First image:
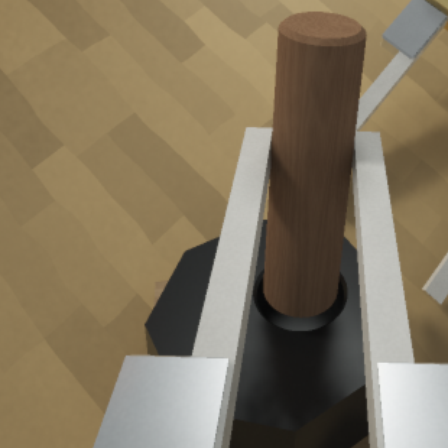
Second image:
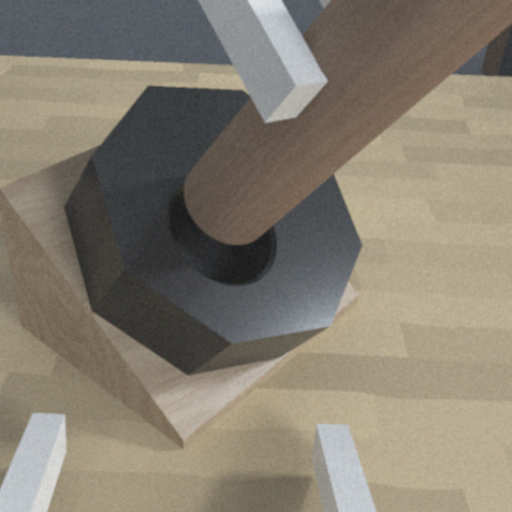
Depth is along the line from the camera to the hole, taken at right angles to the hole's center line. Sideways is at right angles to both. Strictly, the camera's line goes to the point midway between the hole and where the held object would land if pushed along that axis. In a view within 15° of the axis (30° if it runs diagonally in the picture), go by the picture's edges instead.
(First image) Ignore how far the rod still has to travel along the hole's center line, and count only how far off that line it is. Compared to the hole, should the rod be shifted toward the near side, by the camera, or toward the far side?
Toward the far side, 4.9 mm.
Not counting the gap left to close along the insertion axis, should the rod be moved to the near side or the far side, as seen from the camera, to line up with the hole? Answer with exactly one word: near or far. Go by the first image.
far
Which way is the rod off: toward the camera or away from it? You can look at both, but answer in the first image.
Toward the camera, 4.9 mm.
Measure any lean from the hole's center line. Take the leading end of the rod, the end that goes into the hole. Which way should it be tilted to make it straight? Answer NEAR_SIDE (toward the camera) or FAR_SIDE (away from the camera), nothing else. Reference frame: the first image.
FAR_SIDE
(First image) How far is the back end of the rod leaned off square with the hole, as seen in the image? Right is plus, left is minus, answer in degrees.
2.2°
